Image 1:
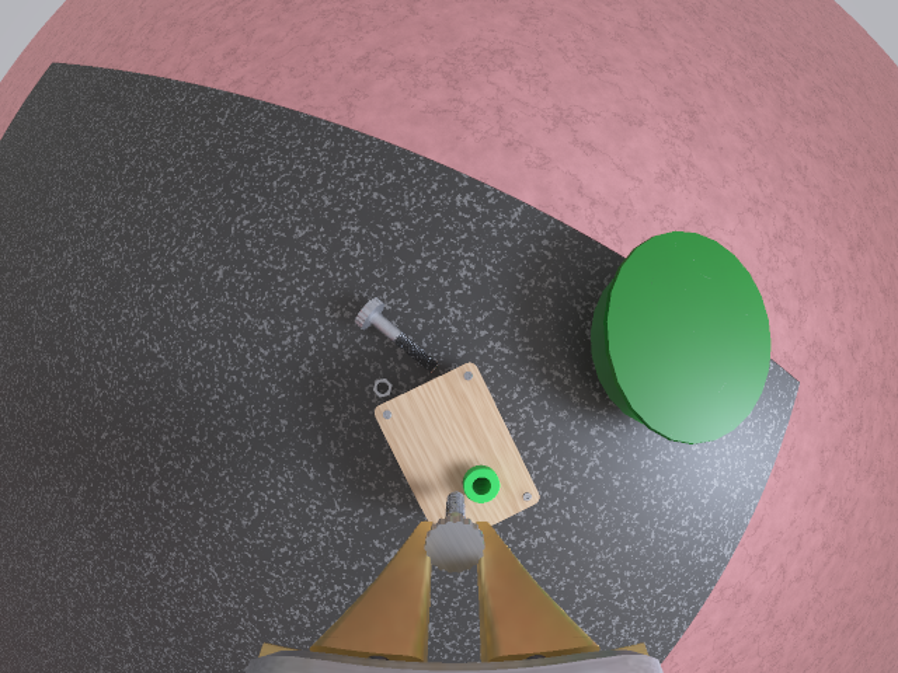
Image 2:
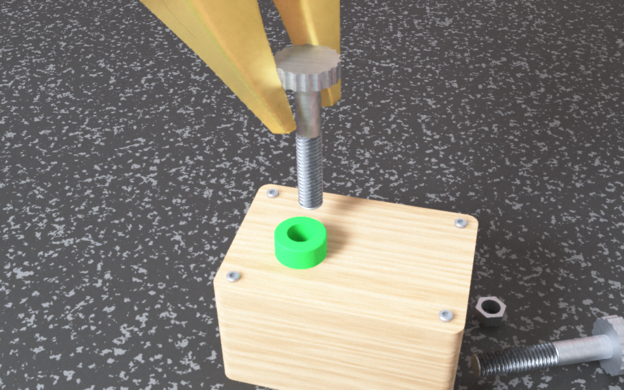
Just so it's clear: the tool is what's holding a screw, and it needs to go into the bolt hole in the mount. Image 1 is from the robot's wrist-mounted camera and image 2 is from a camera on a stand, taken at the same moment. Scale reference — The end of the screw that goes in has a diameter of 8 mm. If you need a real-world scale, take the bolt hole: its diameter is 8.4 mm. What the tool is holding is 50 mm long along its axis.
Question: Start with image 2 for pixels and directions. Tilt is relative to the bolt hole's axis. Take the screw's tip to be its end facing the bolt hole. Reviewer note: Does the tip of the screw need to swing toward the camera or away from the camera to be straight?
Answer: The tip needs to swing 2° away from the camera.

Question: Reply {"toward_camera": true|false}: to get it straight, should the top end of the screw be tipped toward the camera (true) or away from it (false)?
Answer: {"toward_camera": true}

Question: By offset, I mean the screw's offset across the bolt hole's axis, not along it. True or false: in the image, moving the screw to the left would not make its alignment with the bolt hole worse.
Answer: True

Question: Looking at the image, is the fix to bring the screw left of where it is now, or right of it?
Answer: The fix is to bring it left.

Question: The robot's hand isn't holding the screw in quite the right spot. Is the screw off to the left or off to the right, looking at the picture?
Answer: It's off to the right.

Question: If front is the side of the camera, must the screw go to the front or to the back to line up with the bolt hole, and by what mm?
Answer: To the front, 12 mm.
